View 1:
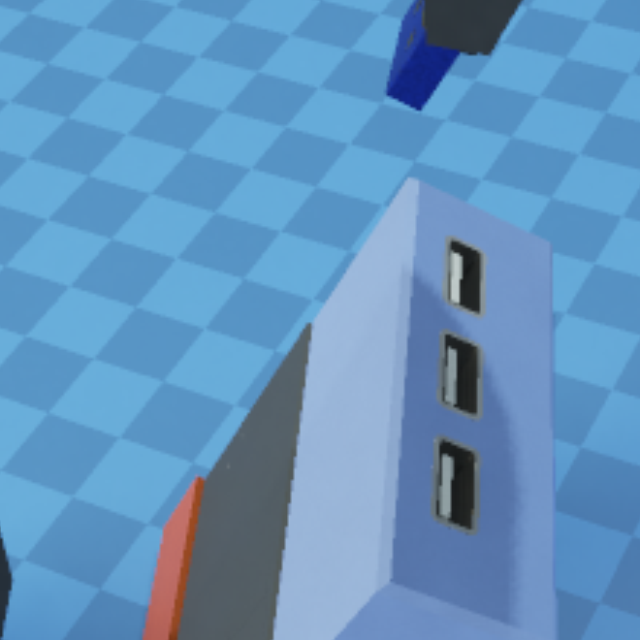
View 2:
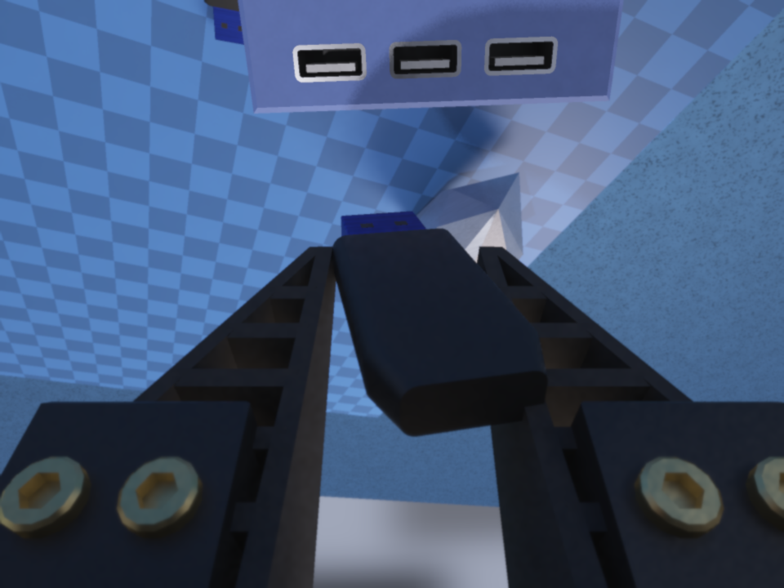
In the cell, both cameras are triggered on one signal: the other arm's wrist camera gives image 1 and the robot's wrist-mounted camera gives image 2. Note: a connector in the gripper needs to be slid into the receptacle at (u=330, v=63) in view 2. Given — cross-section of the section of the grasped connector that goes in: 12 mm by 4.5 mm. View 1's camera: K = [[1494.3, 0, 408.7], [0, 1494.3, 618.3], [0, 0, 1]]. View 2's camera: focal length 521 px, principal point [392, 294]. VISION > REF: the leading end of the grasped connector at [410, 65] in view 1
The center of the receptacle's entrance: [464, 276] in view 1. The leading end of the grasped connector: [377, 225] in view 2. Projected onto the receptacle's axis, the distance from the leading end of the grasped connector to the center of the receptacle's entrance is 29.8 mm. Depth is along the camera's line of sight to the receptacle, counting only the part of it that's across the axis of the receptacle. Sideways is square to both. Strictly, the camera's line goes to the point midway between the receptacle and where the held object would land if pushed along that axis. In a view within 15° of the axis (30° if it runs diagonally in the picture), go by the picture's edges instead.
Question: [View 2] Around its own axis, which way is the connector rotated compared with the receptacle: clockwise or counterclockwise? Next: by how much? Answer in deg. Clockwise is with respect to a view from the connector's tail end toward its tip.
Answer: 1.7 degrees clockwise

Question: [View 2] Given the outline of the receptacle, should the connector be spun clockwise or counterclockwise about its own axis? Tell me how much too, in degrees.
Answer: 1.7 degrees counterclockwise

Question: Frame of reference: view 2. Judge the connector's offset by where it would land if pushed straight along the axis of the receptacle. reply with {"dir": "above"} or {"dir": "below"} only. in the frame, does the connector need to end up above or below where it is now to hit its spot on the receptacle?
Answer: {"dir": "above"}

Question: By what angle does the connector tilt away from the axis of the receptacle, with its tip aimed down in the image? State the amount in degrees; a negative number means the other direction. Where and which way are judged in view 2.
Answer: -1.5

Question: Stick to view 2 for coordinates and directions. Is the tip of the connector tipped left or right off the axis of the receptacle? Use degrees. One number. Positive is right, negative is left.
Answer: -11.1

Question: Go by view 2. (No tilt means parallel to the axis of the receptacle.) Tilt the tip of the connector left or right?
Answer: Right
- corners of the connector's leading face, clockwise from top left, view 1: [401, 19], [436, 37], [420, 113], [383, 96]
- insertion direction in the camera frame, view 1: [-0.47, 0.50, 0.73]
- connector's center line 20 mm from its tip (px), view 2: [405, 277]
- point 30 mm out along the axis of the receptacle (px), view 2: [310, 70]
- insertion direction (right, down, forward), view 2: [-0.02, -0.43, 0.90]
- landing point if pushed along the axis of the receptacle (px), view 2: [378, 182]
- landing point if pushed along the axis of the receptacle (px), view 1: [299, 247]
